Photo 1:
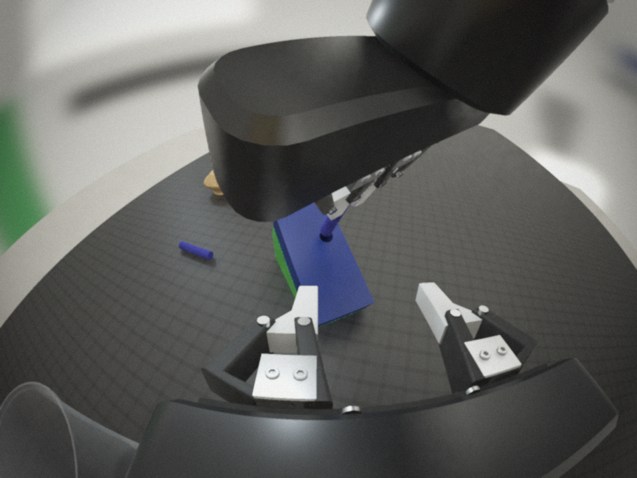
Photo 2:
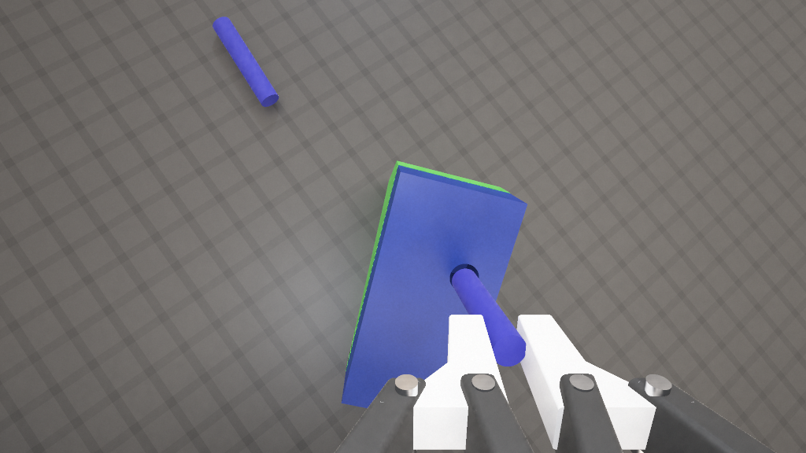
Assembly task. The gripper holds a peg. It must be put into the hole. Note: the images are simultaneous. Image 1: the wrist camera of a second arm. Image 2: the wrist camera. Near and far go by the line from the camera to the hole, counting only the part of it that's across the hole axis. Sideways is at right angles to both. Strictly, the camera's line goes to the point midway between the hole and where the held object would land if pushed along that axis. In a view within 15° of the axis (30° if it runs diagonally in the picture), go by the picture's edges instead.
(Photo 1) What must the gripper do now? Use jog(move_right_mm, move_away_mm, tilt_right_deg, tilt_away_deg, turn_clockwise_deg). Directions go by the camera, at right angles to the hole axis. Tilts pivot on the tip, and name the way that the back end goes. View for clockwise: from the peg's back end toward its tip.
jog(1.9, 0.3, -4, -3, 0)
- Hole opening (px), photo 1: (326, 236)
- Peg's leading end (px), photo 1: (325, 231)
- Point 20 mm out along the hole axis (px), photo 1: (332, 222)
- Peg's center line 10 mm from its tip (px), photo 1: (329, 224)
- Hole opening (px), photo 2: (464, 277)
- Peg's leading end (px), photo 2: (464, 280)
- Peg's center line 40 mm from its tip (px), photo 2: (504, 342)
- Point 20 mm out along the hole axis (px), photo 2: (475, 300)
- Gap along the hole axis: 0.66 cm
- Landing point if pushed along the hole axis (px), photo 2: (461, 273)
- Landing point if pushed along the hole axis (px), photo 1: (323, 235)
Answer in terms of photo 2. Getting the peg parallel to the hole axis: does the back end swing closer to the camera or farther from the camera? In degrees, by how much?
Closer, 4°
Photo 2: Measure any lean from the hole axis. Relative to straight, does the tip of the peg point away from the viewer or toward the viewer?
toward
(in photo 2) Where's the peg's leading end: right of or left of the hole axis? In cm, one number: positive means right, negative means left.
-0.04
